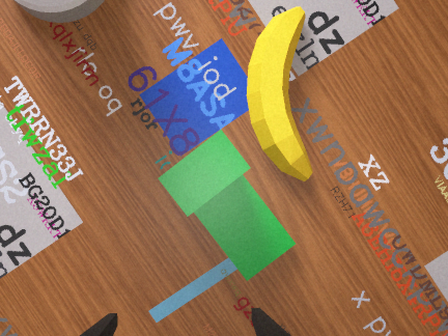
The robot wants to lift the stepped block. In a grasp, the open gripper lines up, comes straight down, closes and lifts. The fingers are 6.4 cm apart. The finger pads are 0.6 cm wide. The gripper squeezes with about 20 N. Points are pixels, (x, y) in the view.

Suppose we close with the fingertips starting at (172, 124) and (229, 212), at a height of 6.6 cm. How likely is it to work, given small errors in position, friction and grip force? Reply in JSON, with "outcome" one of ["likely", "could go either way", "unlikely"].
{"outcome": "likely"}
